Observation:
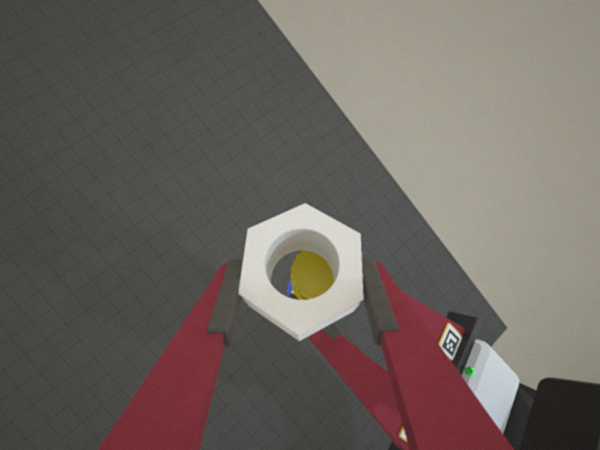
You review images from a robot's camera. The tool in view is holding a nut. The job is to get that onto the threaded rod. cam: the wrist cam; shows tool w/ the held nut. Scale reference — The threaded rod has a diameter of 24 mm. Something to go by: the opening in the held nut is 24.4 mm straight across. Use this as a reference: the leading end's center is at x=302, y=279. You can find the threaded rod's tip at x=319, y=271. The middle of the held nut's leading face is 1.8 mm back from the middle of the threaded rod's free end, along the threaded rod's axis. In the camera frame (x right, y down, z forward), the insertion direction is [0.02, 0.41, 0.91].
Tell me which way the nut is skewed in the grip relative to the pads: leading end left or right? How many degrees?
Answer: 0°
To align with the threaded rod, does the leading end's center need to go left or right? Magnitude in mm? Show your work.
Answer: Leading end at x=302, y=279, threaded rod at x=319, y=271
Gap along the axis ≈ 1.8 mm
Pushed straight on, it lands at x=302, y=280
Its miss has a component of 17.6 px left
Scale that way ≈ 2.53 px/mm
Offset = 17.6 / 2.53 = 7.0 mm
So: Right, 7.0 mm
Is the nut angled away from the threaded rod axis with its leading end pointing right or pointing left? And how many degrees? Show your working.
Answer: Leading end at x=302, y=279
20 mm back along its center line: x=302, y=262
If it were straight, that would be at x=301, y=264
The difference has a component of 0.7 px right
At about 3.07 px/mm, that's 0.7 / 3.07 = 0.2 mm
Its tail end leans asin(0.2 / 20) = 1° that way, so its leading end points left
So: Left, 1°
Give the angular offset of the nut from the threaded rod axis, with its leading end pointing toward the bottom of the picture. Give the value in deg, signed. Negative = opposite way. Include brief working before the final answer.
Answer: Leading end at x=302, y=279
20 mm back along its center line: x=302, y=262
If it were straight, that would be at x=301, y=264
The difference has a component of 2.0 px toward the top of the picture
At about 2.97 px/mm, that's 2.0 / 2.97 = 0.7 mm
Its tail end leans asin(0.7 / 20) = 2° that way, so its leading end points toward the bottom of the picture
So: 2
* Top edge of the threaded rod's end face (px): x=319, y=246
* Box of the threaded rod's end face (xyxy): [292, 246, 347, 299]
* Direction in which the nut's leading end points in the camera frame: [0.01, 0.44, 0.90]
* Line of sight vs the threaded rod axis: 16°
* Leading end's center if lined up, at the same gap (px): x=320, y=270
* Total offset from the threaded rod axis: 7.8 mm
